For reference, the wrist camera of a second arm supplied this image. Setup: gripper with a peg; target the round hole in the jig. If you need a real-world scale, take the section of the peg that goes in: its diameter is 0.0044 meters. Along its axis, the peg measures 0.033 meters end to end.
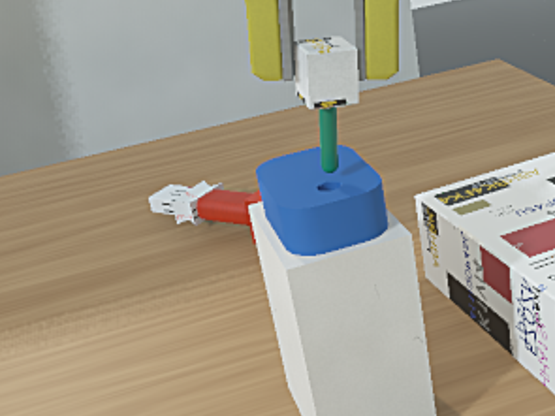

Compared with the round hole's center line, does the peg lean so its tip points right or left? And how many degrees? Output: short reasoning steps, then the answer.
Tip at [330, 172]
30 mm back along its center line: [325, 55]
If it were straight, that would be at [309, 56]
The difference has a component of 15.3 px right
At about 4.21 px/mm, that's 15.3 / 4.21 = 3.6 mm
Its back end leans asin(3.6 / 30) = 7° that way, so its tip points left
Answer: left, 7°
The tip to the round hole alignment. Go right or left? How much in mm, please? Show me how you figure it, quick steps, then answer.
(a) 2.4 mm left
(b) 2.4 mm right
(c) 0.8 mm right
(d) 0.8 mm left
Tip at [330, 172], round hole at [329, 186]
Gap along the axis ≈ 2.2 mm
Pushed straight in, it lands at [331, 180]
Its miss has a component of 3.2 px right
Scale that way ≈ 3.97 px/mm
Offset = 3.2 / 3.97 = 0.8 mm
Answer: d
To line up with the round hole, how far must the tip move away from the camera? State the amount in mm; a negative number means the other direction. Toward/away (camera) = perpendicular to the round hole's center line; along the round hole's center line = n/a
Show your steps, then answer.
Tip at [330, 172], round hole at [329, 186]
Gap along the axis ≈ 2.2 mm
Pushed straight in, it lands at [331, 180]
Its miss has a component of 5.0 px away from the camera
Scale that way ≈ 1.5 px/mm
Offset = 5.0 / 1.5 = 3.3 mm
Answer: -3.3
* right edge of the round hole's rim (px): [340, 184]
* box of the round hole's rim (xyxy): [317, 181, 340, 191]
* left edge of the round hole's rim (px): [317, 188]
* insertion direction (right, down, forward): [0.15, 0.89, 0.44]
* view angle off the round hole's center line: 68°
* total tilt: 7°
